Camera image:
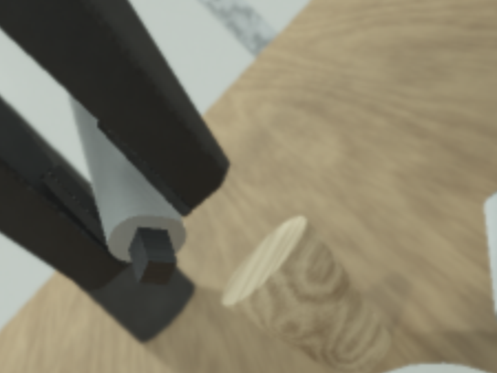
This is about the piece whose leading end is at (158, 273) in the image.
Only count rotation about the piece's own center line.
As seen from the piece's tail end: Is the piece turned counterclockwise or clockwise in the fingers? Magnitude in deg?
Clockwise, 24°
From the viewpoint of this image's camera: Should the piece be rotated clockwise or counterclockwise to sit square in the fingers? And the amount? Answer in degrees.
Clockwise, 24°
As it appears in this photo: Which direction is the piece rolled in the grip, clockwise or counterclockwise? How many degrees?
Counterclockwise, 24°
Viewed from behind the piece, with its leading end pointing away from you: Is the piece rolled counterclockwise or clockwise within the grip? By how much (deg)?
Clockwise, 24°
